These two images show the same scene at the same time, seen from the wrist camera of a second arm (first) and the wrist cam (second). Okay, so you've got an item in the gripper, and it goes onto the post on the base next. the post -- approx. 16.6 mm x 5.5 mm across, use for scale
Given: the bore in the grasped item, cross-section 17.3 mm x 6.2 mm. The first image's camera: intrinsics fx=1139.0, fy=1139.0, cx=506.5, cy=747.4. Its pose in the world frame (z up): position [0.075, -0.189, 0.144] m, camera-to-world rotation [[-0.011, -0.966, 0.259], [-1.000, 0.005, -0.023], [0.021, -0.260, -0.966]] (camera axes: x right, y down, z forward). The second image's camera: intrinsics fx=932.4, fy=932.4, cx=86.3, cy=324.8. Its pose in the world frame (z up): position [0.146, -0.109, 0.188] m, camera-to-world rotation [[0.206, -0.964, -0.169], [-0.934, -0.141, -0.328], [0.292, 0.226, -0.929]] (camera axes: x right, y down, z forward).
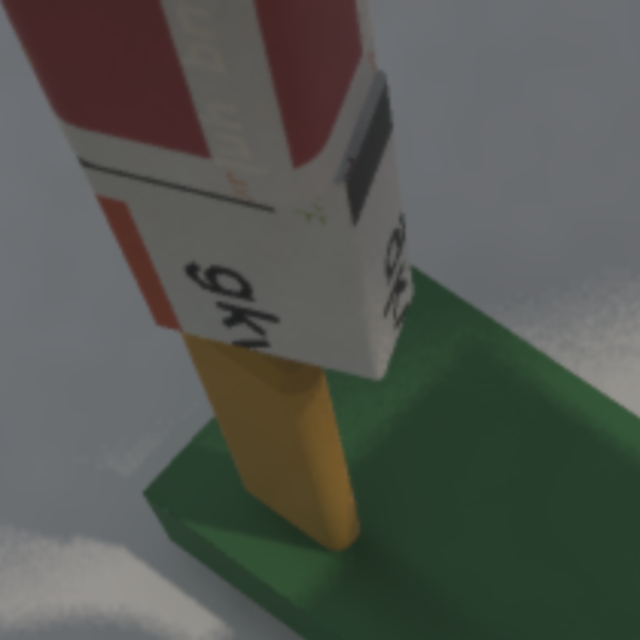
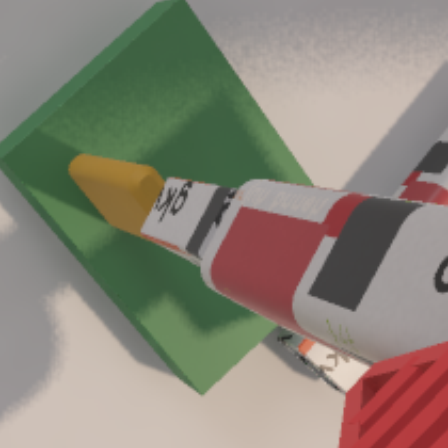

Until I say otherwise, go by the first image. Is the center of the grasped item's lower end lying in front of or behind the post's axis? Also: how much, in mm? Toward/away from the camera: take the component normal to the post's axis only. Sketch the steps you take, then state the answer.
The first image: leading end at (285,307), post at (243,327)
The second image: leading end at (209,235), post at (168,211)
Let g be the gap along the axis, d the offset away from the first image's camera, and s the offset to the right in the first image
s ≈ 4.1 mm
In the first image it looks 0.6 mm out along the axis: 0.6 g + 0.8 d - 0.02 s = 0.6
In the second image it looks 1.8 mm across the axis (down is positive): -0.93 d - 0.37 s = 1.8
Solving: g = 5.9 mm, d = -3.6 mm
Answer: In front, 3.6 mm
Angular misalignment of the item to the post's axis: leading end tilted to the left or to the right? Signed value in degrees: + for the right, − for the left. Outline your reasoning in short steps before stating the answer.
Leading end at (285,307)
20 mm back along its center line: (232,127)
If it were straight, that would be at (238,130)
The difference has a component of 5.0 px to the left
At about 14.12 px/mm, that's 5.0 / 14.12 = 0.4 mm
Its rear end leans asin(0.4 / 20) = 1° that way, so its leading end points to the right
Answer: 1
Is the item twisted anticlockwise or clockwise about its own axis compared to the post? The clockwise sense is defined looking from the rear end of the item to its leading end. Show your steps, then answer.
Across its leading end, its midline runs from (172,280) to (398,335)
Matched to the post, that would run from (195,247) to (378,370)
So it's rolled about 21° anticlockwise
Answer: Anticlockwise
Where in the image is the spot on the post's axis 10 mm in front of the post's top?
(219,255)
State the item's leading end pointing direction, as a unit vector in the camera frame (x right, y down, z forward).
[0.00, 0.27, 0.96]
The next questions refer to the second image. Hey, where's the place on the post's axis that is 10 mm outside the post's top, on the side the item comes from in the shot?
(194,219)
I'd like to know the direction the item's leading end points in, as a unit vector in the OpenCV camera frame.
[-0.27, -0.21, 0.94]
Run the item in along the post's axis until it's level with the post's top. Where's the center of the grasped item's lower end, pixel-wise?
(193,230)
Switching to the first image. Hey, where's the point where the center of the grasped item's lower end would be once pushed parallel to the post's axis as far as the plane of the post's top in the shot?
(295,348)
